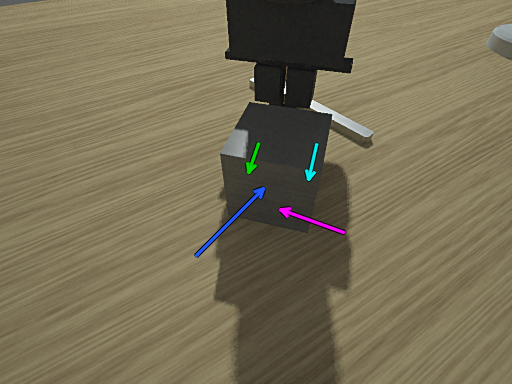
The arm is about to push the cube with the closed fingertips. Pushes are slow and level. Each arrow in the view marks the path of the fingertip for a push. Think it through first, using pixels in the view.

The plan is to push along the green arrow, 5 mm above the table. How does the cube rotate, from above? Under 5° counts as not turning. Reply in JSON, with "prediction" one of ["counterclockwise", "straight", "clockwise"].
Center of mass: (278, 166)
Path: (258, 143) to (248, 172)
Looking along the push, its line passes 25 mm right of the center of mass.
Pushing on the right turns it counterclockwise.
Answer: {"prediction": "counterclockwise"}
